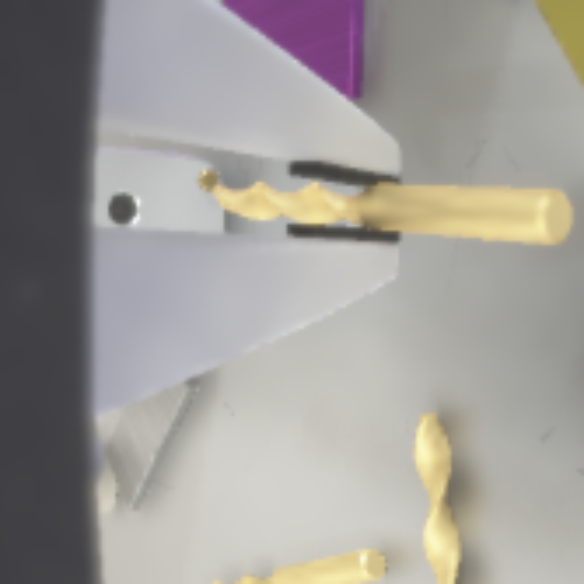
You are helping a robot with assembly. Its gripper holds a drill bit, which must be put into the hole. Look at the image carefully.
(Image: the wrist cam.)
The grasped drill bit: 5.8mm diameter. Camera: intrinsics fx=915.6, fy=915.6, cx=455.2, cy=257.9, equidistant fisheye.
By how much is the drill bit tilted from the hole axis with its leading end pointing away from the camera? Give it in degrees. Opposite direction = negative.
2
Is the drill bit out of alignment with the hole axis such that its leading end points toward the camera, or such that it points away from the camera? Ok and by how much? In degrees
2° away
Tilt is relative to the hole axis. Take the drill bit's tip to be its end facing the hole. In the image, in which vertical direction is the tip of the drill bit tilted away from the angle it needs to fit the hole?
Up
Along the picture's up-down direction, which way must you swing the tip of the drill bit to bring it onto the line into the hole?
Downward
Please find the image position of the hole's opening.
[124, 209]
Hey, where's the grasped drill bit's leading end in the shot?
[226, 198]
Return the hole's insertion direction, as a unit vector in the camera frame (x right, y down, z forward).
[-0.72, -0.01, 0.70]
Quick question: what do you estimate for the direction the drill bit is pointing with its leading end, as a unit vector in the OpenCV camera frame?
[-0.70, -0.08, 0.71]
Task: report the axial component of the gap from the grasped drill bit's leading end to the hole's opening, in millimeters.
41.0
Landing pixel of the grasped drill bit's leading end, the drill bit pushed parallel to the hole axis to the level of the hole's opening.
[120, 207]
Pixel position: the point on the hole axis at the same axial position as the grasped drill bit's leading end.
[230, 200]
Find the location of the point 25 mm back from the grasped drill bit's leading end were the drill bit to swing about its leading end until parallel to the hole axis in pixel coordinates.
[319, 191]
